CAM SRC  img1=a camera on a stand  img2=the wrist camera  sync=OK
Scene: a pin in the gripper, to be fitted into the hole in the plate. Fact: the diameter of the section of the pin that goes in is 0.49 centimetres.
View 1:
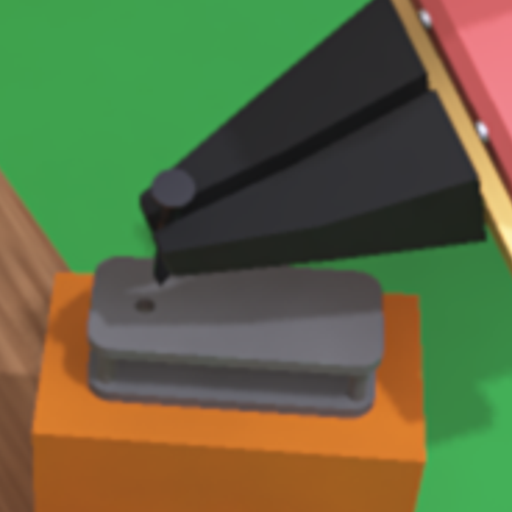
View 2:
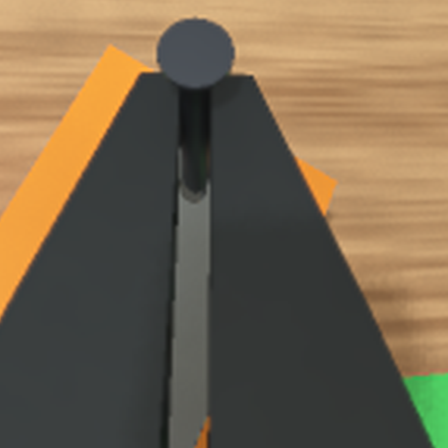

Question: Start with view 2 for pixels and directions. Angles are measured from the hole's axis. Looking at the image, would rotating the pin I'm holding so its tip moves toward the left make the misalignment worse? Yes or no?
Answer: No

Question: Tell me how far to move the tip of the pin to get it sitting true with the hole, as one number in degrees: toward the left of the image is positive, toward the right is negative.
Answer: 16°

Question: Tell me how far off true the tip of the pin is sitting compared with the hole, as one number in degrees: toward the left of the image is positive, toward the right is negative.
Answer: -16°

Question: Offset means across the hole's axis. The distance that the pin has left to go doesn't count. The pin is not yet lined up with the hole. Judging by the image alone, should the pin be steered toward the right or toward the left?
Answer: Toward the right

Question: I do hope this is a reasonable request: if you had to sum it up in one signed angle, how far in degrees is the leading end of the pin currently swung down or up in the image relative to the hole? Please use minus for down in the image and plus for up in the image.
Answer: -5°

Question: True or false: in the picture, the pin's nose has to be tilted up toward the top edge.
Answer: True

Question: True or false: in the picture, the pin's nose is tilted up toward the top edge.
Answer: False

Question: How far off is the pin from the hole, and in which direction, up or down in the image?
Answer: 3.3 mm down
